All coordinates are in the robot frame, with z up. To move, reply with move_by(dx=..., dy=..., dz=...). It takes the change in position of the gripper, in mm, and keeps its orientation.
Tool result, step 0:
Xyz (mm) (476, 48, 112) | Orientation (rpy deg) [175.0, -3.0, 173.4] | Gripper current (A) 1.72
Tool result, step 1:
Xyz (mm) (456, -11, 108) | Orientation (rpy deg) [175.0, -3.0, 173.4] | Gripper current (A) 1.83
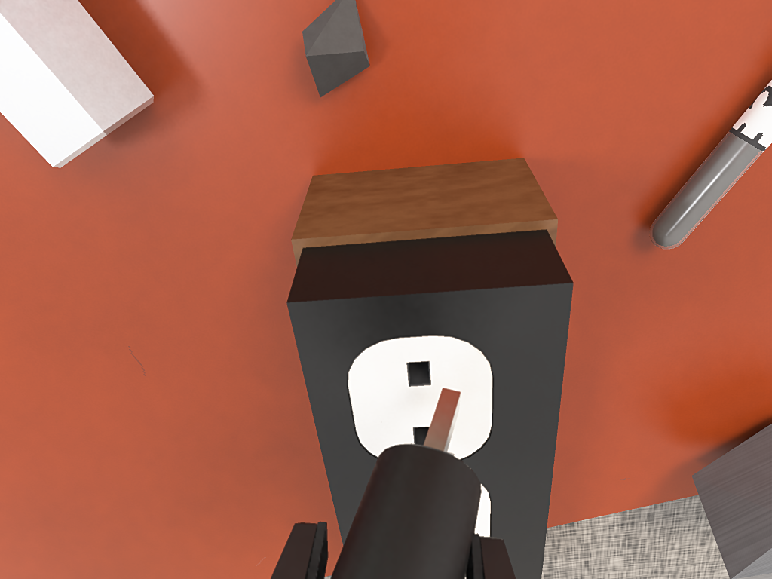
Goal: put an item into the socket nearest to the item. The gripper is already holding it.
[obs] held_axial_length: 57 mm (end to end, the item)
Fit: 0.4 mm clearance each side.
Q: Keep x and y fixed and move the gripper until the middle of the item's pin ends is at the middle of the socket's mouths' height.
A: move_by(dx=0, dy=0, dz=-12)
